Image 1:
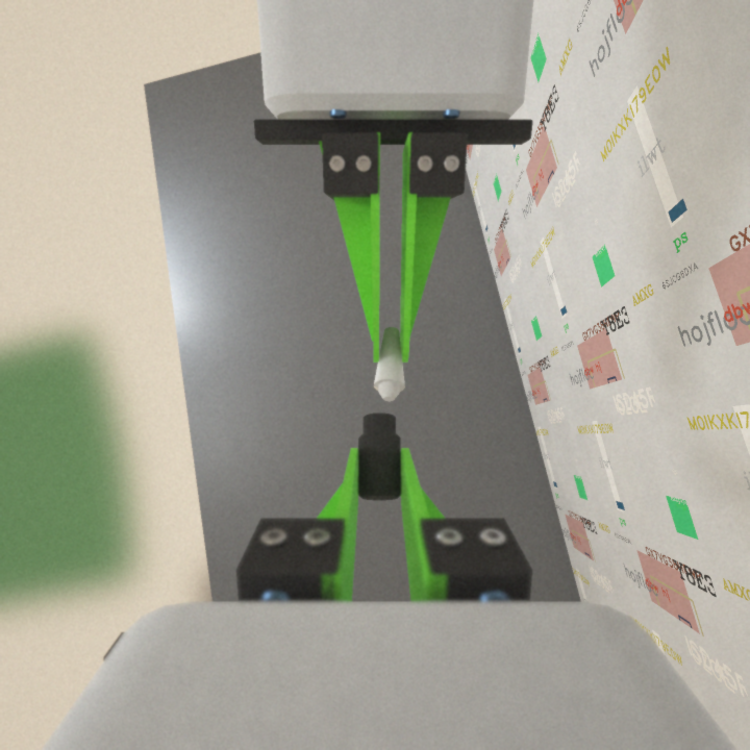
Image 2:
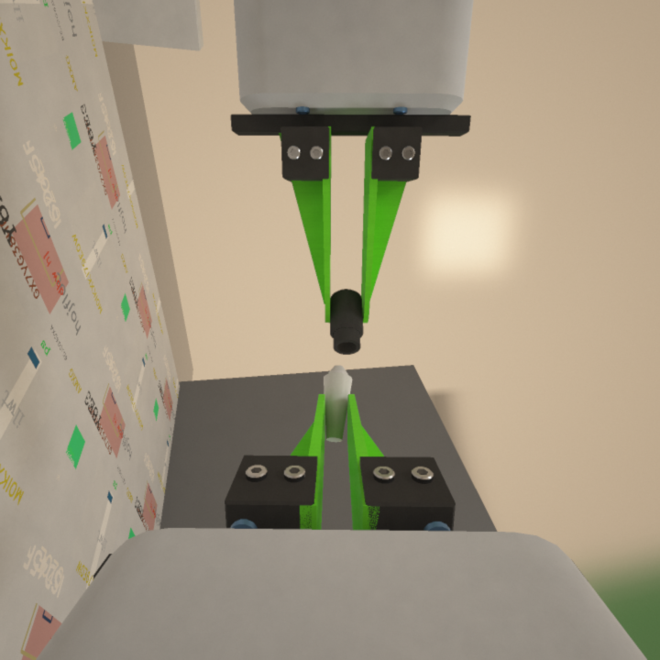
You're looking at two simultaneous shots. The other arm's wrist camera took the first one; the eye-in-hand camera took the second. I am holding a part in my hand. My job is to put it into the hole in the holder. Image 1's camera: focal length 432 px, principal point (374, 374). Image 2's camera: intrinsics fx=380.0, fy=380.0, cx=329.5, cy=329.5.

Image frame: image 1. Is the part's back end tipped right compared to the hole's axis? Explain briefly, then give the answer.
Tip at (388, 399)
20 mm back along its center line: (390, 352)
If it were straight, that would be at (388, 349)
The difference has a component of 2.7 px right
At about 2.6 px/mm, that's 2.7 / 2.6 = 1.0 mm
Its back end leans asin(1.0 / 20) = 3° that way, so its tip points left
Final answer: yes
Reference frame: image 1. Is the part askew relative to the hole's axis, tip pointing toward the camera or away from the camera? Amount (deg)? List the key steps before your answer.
Tip at (388, 399)
20 mm back along its center line: (390, 352)
If it were straight, that would be at (388, 349)
The difference has a component of 2.0 px away from the camera
At about 1.16 px/mm, that's 2.0 / 1.16 = 1.7 mm
Its back end leans asin(1.7 / 20) = 5° that way, so its tip points toward the camera
Final answer: 5° toward
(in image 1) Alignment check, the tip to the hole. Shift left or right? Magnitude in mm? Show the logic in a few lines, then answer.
Tip at (388, 399), hole at (379, 417)
Gap along the axis ≈ 8.0 mm
Pushed straight in, it lands at (389, 420)
Its miss has a component of 9.6 px right
Scale that way ≈ 2.82 px/mm
Offset = 9.6 / 2.82 = 3.4 mm
Final answer: 3.4 mm left
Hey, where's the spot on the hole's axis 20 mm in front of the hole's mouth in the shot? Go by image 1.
(379, 366)
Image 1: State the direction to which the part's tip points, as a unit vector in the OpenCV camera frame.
[-0.05, 0.88, -0.47]
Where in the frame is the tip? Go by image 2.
(338, 367)
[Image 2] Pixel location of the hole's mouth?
(346, 347)
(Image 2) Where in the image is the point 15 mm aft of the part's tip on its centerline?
(336, 402)
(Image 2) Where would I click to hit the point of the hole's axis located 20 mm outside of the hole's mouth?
(347, 390)
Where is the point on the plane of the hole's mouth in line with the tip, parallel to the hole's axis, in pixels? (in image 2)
(338, 350)
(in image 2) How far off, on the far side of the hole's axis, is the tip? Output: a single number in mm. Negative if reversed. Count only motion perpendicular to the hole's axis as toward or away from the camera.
2.4
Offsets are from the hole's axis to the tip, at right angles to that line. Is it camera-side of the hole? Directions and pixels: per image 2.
No.
